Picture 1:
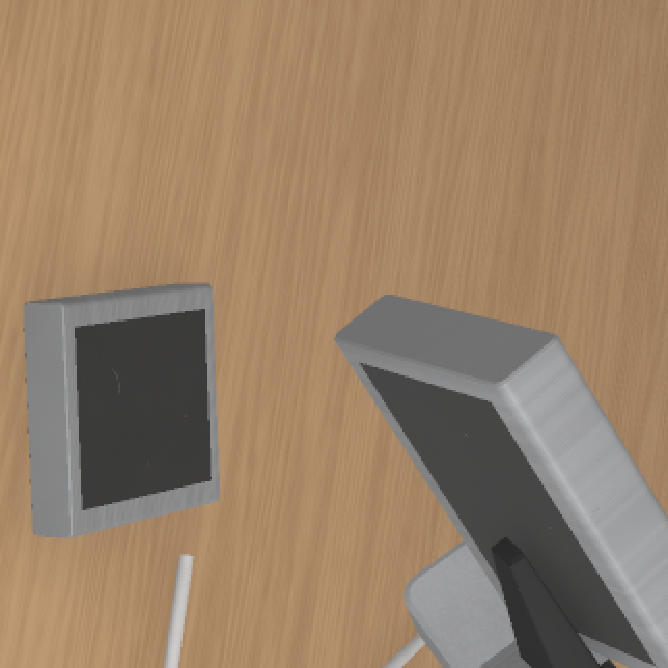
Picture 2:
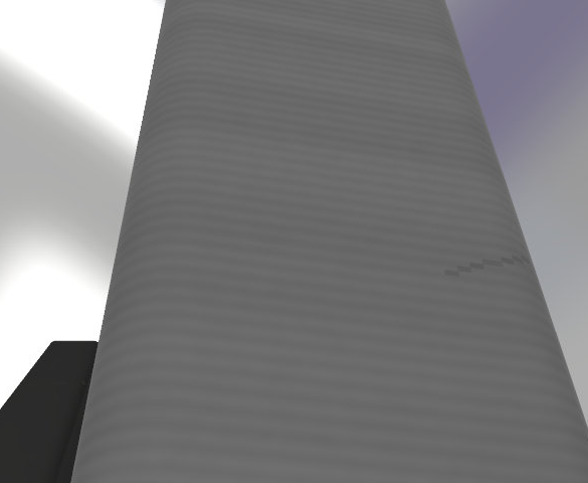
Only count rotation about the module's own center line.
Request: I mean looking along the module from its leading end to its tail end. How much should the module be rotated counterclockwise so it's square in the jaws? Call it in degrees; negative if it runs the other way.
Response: -11
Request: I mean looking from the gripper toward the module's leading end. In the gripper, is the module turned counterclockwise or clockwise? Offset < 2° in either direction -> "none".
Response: clockwise
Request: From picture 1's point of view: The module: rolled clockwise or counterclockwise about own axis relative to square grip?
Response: counterclockwise
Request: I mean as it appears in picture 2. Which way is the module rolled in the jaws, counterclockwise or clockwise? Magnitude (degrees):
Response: clockwise, 11°
